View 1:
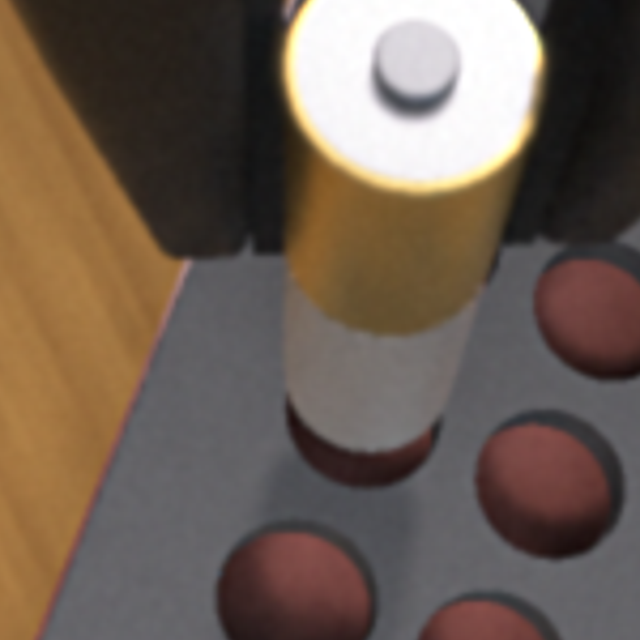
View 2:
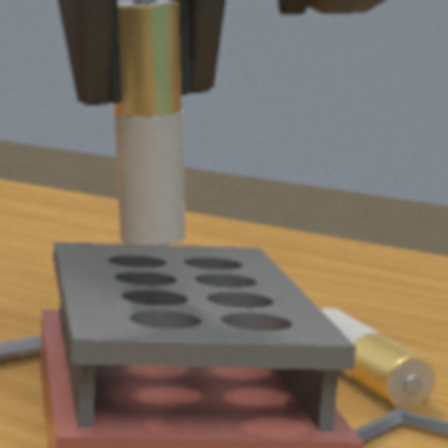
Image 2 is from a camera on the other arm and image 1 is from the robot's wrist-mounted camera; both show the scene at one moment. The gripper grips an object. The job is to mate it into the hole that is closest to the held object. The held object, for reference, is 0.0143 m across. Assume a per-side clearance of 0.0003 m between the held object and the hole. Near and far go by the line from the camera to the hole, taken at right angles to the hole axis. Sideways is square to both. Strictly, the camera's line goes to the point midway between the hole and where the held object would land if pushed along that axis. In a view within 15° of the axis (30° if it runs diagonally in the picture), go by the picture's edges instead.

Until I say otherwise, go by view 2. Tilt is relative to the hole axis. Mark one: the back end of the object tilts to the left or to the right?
left

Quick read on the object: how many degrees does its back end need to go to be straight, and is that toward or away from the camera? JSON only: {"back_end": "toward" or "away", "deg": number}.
{"back_end": "away", "deg": 3.0}

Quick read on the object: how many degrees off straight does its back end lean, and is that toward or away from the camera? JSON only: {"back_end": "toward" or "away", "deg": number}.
{"back_end": "toward", "deg": 3.0}

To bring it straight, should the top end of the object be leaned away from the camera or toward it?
Lean it 3.0 degrees away from the camera.

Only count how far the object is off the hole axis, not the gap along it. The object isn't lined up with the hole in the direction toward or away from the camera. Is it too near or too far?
Too near

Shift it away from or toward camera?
Away

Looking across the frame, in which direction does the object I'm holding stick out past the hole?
To the left.

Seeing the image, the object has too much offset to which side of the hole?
The left
